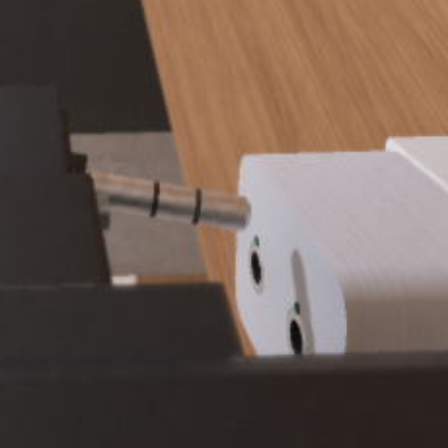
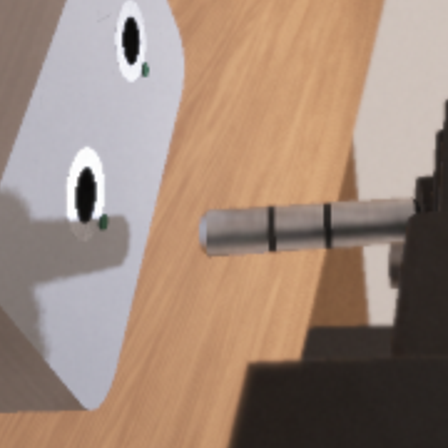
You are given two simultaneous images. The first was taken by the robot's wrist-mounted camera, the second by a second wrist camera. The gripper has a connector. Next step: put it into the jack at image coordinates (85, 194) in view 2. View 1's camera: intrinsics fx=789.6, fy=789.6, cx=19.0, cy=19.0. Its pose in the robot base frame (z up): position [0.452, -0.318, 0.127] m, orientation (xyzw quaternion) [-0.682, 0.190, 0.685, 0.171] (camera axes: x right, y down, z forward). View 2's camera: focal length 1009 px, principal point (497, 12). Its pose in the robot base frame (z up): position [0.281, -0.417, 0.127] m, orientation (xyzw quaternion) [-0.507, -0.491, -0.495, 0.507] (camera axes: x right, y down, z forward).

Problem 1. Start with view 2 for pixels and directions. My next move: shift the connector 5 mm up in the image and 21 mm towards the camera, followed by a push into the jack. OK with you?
No. Tilt the connector's rear end 2 deg down in the image and 11 deg towards the camera, pivoting on its tip. Then make that move, and guide it straight in.
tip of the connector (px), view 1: (248, 215)
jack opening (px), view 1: (296, 338)
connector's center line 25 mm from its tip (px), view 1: (110, 192)
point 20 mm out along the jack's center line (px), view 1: (184, 341)
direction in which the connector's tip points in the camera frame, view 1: [0.99, 0.15, -0.09]
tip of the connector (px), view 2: (200, 233)
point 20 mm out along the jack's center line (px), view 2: (256, 189)
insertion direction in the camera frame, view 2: [-1.00, 0.03, 0.00]
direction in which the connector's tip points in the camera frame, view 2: [-0.98, 0.02, -0.20]
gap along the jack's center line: 7 mm
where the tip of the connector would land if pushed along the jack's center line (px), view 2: (146, 235)
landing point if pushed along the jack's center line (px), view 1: (289, 213)
